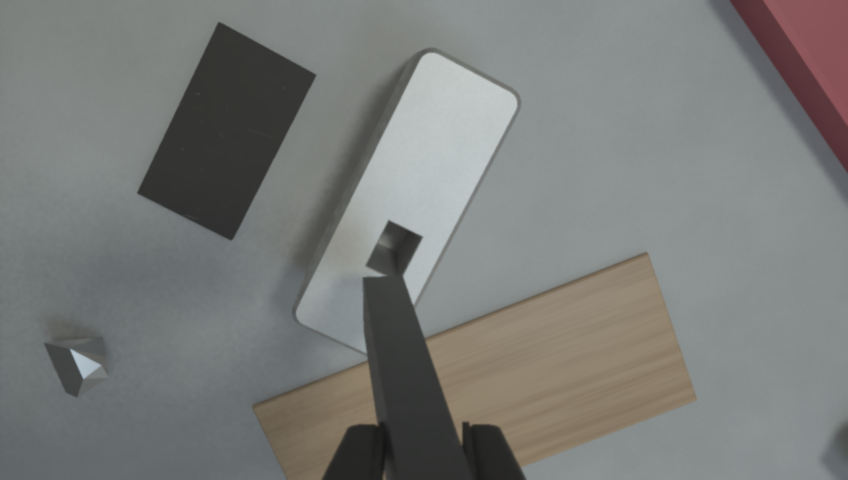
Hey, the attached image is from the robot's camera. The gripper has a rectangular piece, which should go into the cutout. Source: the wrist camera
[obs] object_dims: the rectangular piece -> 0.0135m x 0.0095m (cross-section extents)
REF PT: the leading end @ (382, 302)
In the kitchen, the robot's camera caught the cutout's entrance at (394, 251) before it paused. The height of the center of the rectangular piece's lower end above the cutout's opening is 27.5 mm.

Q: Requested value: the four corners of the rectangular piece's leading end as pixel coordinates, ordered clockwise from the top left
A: (362, 276), (402, 275), (402, 328), (363, 330)
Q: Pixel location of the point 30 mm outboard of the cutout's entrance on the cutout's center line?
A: (395, 281)
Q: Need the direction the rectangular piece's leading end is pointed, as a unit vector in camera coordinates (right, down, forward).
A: [-0.13, -0.26, 0.96]
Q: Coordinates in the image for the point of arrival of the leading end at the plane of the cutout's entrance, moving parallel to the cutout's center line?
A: (383, 272)
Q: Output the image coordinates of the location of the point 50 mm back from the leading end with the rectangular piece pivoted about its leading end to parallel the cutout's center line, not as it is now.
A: (382, 388)
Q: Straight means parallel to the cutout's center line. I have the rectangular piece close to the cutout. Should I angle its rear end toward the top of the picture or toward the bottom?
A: Top
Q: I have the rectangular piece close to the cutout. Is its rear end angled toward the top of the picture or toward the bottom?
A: Bottom
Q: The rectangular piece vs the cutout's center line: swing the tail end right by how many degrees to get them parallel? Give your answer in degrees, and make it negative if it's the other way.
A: -5
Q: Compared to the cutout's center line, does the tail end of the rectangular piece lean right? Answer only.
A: Yes
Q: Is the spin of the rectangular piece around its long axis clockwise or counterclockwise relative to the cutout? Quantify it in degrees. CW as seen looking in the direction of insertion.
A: Counterclockwise, 27 degrees
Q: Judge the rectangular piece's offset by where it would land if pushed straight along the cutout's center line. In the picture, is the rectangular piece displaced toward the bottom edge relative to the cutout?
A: Yes
